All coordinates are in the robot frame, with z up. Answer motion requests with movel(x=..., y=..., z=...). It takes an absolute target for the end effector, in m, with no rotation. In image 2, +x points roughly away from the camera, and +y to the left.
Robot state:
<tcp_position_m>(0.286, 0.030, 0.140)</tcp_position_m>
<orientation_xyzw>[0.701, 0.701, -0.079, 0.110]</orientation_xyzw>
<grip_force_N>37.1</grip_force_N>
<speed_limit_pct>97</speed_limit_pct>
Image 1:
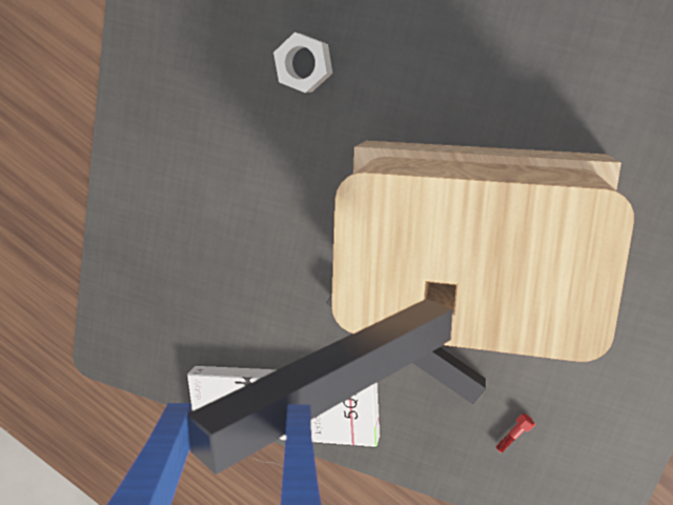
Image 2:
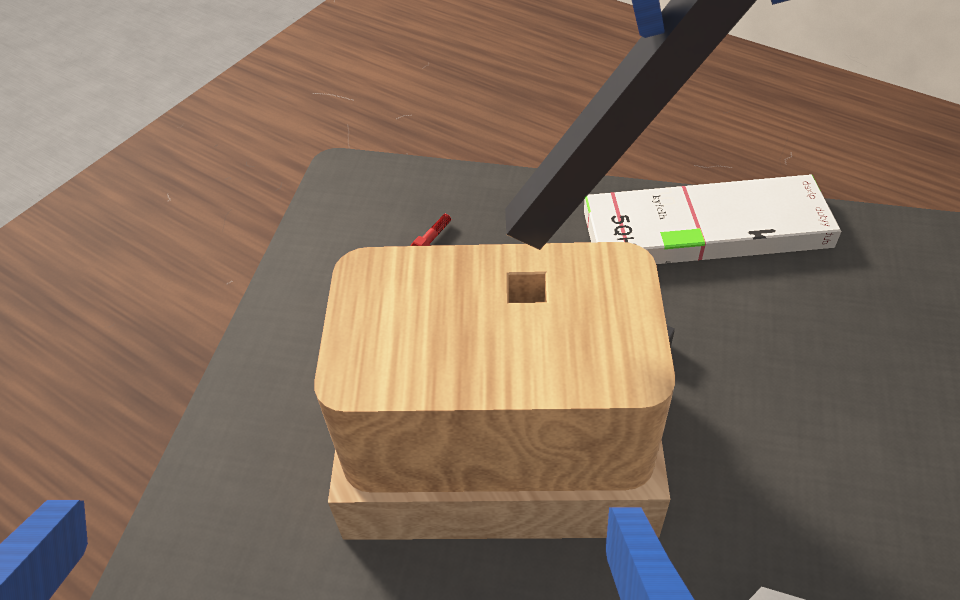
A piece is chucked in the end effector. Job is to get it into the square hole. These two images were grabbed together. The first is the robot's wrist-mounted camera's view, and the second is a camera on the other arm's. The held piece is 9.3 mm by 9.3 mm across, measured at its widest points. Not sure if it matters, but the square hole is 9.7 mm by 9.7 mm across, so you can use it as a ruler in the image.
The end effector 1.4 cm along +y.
movel(x=0.286, y=0.044, z=0.140)
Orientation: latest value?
[0.701, 0.701, -0.079, 0.110]
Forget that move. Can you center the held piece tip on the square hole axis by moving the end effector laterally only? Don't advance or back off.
movel(x=0.288, y=0.029, z=0.140)
